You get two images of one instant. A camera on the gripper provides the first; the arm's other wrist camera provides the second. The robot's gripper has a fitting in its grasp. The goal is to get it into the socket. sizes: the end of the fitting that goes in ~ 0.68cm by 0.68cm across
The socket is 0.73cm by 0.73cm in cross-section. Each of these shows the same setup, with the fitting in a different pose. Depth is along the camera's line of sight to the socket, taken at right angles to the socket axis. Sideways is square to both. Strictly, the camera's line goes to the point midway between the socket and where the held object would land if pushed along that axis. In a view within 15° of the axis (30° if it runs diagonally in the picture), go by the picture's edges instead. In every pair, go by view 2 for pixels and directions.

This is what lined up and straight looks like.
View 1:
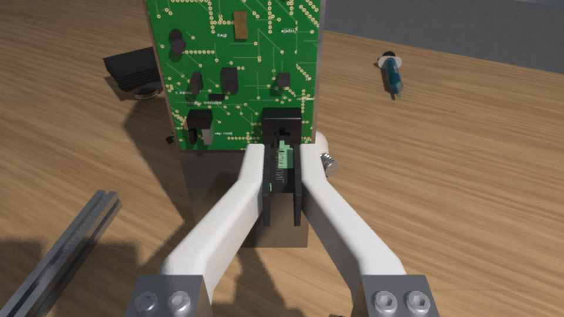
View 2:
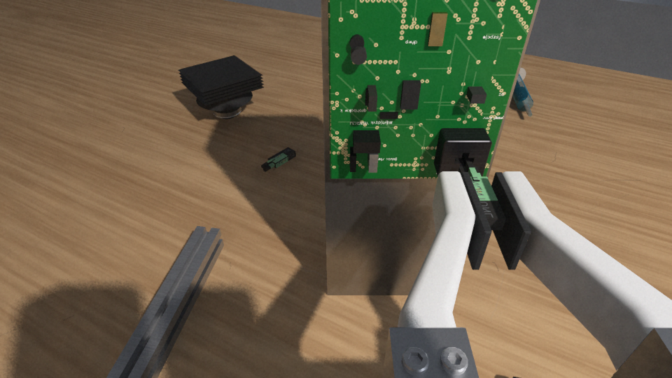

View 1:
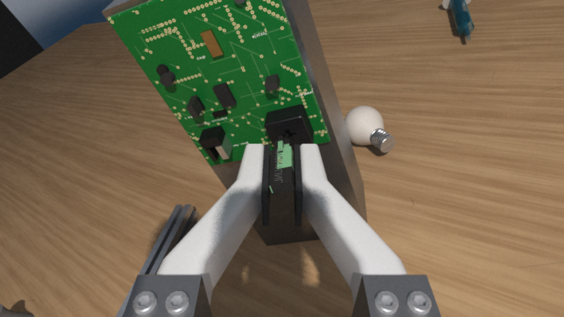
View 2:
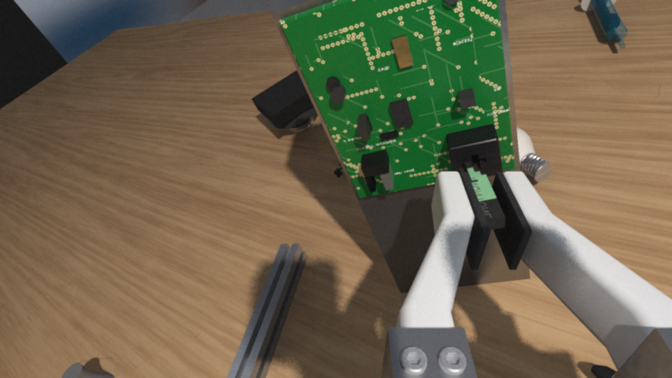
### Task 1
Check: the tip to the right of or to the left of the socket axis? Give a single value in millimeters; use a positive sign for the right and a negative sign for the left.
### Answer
-3
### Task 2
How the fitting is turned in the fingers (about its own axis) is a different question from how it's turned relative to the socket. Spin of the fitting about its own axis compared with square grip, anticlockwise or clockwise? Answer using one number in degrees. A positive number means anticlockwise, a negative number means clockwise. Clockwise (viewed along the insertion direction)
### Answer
+15
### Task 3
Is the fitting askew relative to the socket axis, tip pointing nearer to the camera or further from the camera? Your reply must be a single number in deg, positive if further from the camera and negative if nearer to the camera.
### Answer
+3
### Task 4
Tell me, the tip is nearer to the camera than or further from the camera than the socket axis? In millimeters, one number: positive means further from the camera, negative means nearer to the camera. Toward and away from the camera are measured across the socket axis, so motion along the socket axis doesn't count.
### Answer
+1
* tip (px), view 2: (467, 168)

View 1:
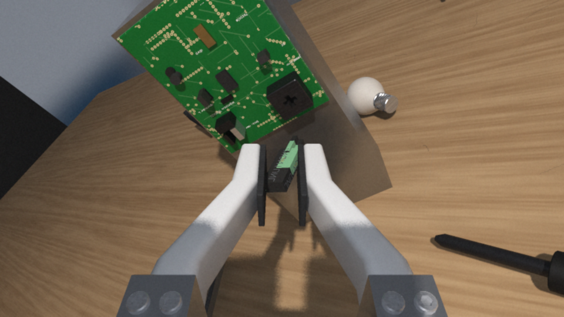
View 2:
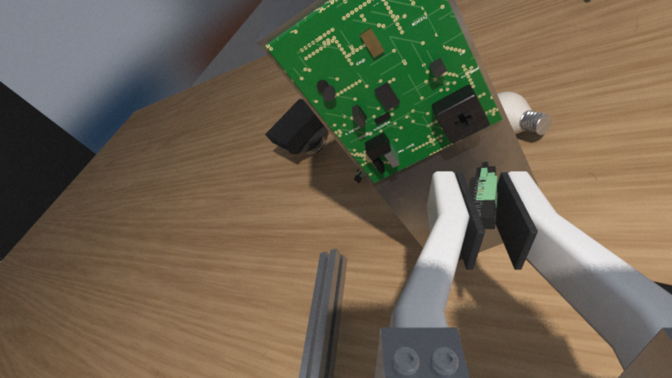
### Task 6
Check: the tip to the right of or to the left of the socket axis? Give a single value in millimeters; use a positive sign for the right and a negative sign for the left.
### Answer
0
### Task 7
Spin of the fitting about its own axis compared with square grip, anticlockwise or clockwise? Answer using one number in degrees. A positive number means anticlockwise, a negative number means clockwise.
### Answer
+20
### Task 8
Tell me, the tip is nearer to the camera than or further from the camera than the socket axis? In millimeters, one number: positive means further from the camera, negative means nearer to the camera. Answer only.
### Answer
+4
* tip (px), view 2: (486, 168)

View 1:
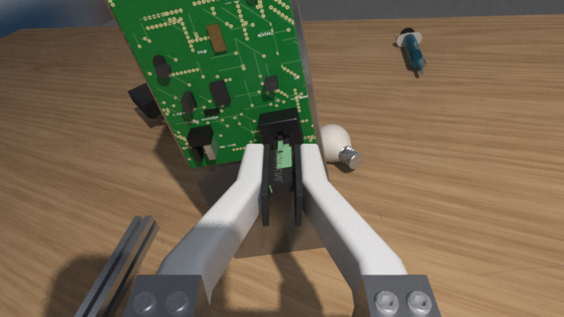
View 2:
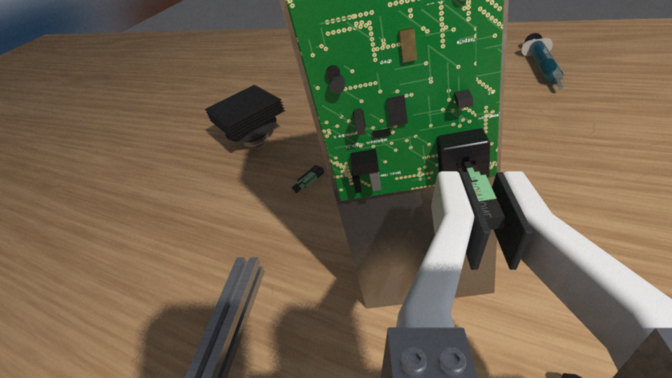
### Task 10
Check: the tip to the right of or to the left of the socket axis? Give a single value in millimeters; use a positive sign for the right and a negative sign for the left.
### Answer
0
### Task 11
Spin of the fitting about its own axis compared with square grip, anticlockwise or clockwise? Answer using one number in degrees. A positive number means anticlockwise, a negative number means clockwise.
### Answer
+12
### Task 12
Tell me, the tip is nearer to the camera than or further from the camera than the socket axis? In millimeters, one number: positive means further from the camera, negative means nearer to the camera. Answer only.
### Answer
0
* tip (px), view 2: (467, 168)

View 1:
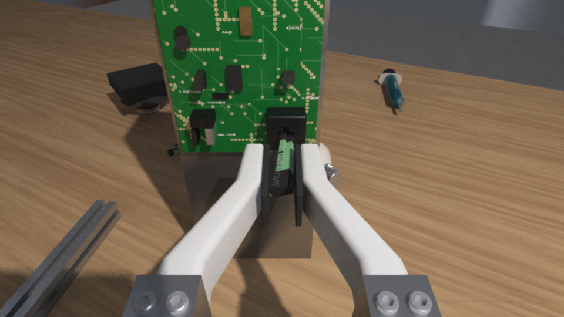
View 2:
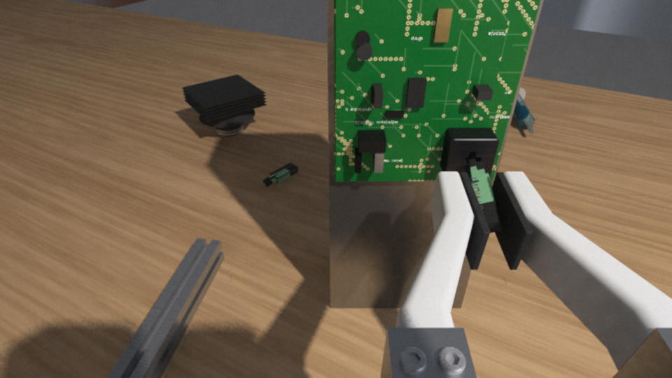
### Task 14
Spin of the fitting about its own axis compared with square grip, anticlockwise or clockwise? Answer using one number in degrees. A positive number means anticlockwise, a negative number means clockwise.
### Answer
+26
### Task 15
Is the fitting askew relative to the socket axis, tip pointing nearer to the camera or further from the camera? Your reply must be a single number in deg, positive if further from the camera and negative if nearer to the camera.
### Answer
-7
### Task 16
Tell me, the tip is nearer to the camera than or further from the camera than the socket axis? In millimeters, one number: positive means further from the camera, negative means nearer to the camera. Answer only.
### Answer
0
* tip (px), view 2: (473, 165)
